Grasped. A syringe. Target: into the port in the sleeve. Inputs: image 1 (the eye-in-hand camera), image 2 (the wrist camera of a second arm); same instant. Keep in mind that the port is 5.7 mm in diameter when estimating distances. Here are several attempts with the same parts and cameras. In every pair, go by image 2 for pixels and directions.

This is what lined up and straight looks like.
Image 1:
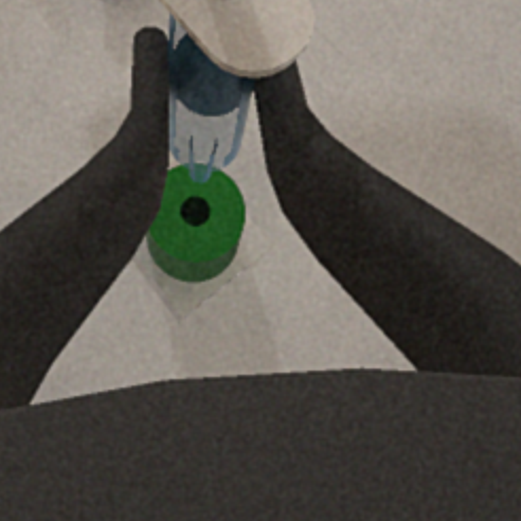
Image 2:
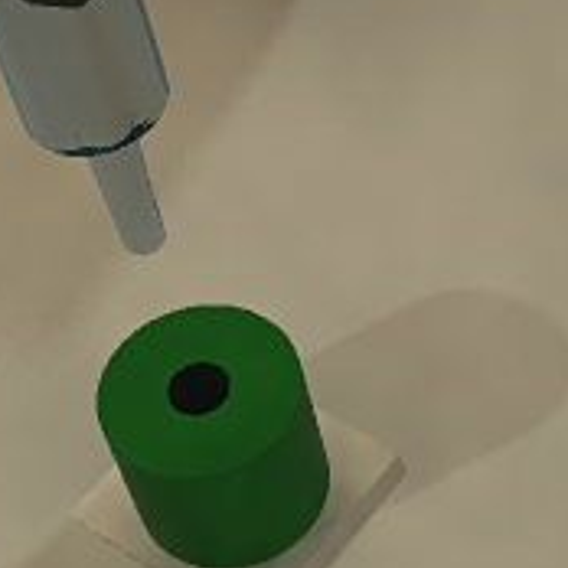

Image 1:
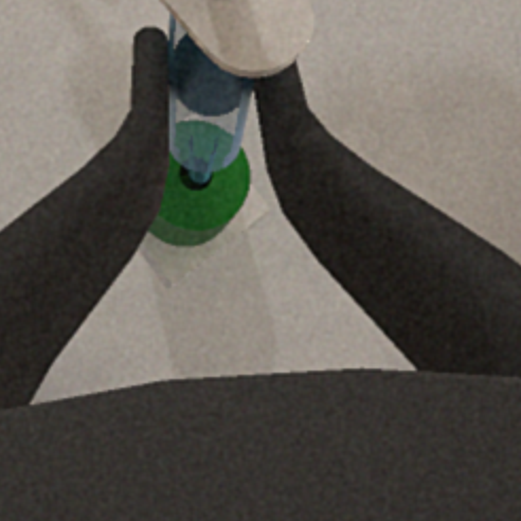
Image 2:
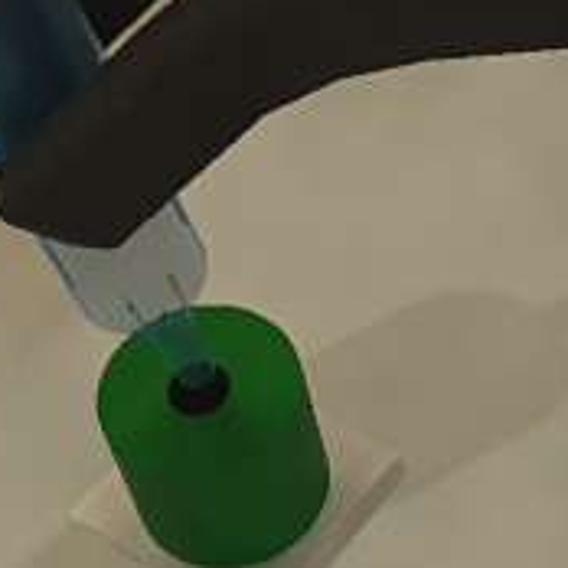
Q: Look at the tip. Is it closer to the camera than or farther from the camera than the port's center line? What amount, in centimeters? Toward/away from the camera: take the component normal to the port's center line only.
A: farther, 0.04 cm
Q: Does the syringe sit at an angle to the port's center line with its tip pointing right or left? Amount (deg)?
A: right, 6°
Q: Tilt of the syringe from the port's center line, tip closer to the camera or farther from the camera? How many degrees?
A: farther, 5°
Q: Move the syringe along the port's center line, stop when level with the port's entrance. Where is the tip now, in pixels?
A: (201, 384)
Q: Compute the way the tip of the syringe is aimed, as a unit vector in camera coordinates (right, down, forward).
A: [0.18, 0.42, 0.89]
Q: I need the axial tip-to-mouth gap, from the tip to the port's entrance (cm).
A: 0.21 cm

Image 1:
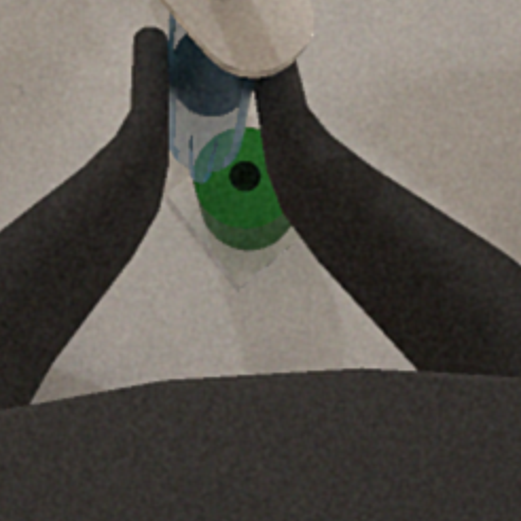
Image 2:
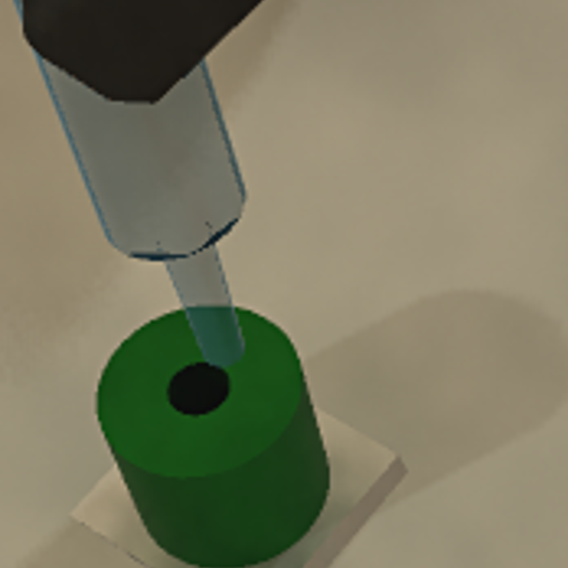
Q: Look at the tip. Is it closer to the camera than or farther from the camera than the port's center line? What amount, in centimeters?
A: closer, 0.72 cm
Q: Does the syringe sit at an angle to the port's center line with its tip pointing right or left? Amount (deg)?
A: right, 1°
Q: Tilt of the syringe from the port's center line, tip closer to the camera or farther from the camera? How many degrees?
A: closer, 7°
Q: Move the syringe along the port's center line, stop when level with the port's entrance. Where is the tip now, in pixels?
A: (253, 440)
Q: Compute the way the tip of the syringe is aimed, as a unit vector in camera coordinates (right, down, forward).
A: [0.16, 0.61, 0.77]
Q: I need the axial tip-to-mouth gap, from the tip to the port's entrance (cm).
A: 1.33 cm
